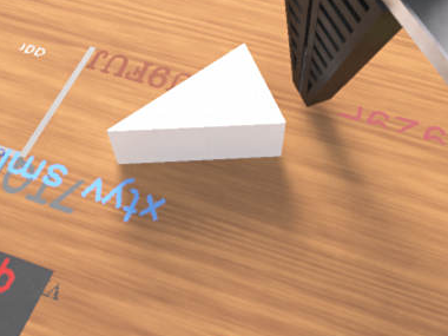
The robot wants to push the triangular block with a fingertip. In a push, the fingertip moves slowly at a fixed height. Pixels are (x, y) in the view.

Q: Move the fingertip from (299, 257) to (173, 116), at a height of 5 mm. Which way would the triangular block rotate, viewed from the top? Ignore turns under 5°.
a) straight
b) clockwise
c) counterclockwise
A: b
